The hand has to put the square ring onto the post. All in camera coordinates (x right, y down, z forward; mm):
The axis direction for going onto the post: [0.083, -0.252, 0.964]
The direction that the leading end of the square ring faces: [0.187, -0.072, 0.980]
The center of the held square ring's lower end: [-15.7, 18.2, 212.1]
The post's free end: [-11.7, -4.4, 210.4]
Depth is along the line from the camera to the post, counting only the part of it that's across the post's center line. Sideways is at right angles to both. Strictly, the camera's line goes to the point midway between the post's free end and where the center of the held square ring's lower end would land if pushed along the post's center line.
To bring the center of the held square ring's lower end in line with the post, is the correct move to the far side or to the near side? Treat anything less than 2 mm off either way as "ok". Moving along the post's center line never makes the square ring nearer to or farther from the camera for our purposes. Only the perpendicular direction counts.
Near side
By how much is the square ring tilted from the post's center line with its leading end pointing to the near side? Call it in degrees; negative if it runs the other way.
-6
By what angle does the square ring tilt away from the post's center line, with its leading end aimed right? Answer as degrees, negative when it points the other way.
10
